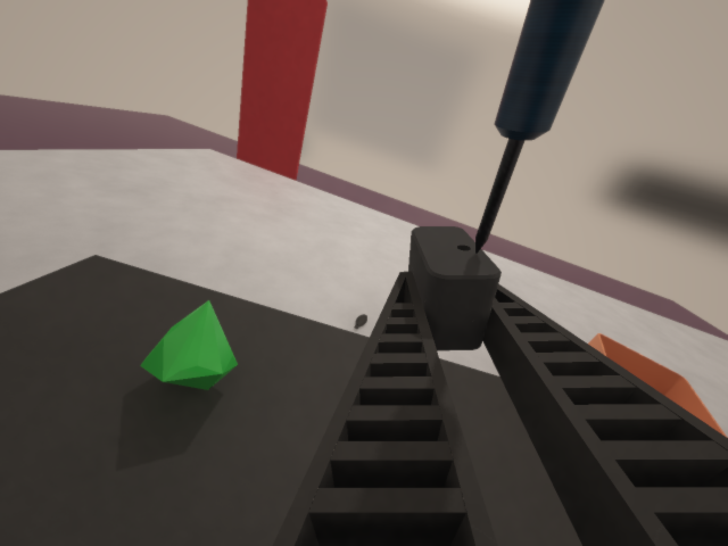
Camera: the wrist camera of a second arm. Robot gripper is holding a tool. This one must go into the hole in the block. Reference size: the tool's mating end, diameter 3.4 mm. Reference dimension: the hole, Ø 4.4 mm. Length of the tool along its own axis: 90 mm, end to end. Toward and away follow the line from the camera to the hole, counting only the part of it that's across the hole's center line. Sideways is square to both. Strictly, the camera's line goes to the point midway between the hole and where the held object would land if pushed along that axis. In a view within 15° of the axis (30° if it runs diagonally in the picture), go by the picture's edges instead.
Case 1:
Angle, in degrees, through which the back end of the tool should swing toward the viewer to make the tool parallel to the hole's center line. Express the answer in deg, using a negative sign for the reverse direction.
-9

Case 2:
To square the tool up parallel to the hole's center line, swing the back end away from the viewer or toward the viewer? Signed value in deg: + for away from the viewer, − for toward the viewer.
9

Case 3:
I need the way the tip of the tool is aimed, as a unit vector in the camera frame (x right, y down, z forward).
[-0.01, 0.76, 0.65]

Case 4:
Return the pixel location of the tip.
(476, 253)

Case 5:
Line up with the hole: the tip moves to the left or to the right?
Left

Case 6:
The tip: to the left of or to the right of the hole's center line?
Right

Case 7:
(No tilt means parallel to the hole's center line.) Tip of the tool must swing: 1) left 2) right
2

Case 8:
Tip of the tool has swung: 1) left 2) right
1

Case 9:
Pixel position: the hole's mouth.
(463, 247)

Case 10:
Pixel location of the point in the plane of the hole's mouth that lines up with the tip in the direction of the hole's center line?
(476, 253)

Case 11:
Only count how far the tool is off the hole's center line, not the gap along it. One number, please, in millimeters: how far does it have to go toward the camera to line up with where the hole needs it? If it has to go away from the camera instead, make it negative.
-3 mm

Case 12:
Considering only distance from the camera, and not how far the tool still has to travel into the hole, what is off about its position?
It is too close to the camera

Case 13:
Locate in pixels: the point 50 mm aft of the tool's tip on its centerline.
(555, 29)

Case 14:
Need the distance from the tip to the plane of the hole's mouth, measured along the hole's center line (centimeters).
0.0 cm

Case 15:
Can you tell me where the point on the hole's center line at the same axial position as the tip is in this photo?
(463, 247)

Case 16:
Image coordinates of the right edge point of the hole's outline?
(471, 248)

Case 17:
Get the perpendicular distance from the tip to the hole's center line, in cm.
0.5 cm

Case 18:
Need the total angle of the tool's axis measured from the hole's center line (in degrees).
11 degrees
